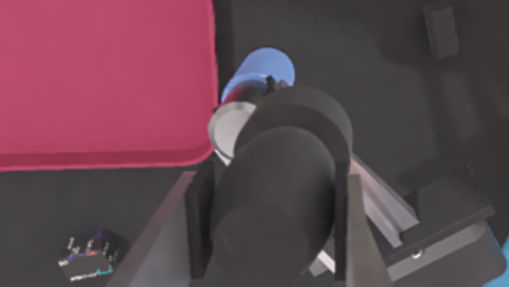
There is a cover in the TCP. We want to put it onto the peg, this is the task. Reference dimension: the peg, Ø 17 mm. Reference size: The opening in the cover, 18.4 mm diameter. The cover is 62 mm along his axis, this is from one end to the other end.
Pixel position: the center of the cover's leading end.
(299, 137)
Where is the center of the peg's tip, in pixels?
(239, 134)
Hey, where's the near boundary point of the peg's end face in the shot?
(246, 111)
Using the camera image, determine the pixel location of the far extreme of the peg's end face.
(232, 157)
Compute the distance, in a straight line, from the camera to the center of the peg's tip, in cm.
16.8 cm
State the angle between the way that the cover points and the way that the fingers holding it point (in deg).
3
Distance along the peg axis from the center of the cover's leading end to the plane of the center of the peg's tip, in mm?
1 mm
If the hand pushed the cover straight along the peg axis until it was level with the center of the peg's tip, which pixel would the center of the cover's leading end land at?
(300, 135)
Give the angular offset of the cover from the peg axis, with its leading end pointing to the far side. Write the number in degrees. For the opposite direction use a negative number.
-1
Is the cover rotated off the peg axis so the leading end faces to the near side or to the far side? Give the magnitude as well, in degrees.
1° to the near side
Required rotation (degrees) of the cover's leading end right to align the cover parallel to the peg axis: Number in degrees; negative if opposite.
-3
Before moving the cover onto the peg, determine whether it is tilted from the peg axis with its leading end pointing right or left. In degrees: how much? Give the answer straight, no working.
3° right
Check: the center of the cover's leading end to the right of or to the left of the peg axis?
right
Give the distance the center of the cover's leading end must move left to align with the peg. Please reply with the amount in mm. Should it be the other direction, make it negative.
+15
